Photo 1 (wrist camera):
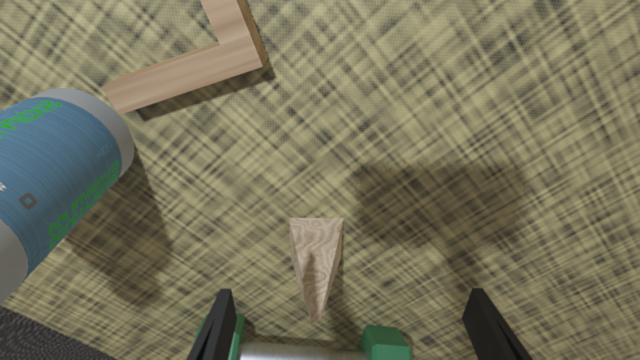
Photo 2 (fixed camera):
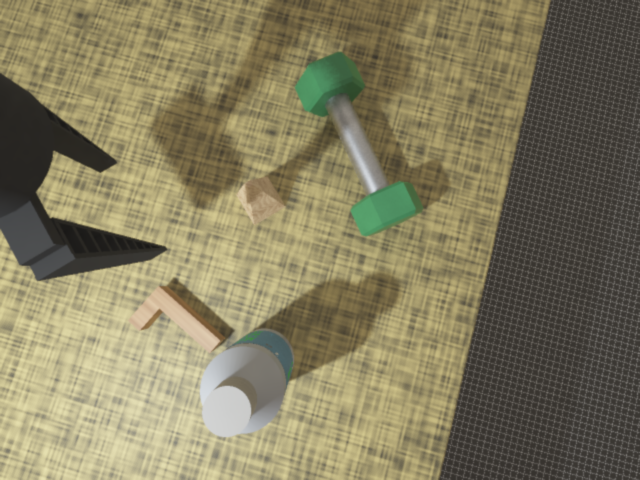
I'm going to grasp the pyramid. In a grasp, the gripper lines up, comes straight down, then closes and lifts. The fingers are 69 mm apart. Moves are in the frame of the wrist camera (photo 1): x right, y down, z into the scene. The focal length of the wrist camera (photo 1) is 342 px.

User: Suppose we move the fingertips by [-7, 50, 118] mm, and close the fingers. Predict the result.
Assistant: The fingers miss it, and close on air.

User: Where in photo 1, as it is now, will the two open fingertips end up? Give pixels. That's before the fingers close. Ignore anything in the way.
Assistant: [269, 315] and [376, 315]

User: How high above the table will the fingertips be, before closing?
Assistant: 41 mm

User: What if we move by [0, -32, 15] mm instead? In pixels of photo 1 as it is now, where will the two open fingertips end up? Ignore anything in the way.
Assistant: [245, 194] and [447, 194]

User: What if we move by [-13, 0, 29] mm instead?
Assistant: [218, 276] and [400, 276]

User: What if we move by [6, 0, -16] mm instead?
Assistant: [244, 327] and [519, 326]

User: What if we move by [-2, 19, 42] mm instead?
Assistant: [253, 314] and [418, 313]

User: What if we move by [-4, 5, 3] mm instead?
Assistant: [222, 315] and [447, 314]

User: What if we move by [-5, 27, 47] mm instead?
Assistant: [251, 326] and [409, 326]

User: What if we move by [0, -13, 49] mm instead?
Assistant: [262, 234] and [418, 234]

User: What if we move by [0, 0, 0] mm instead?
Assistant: [234, 303] and [466, 303]
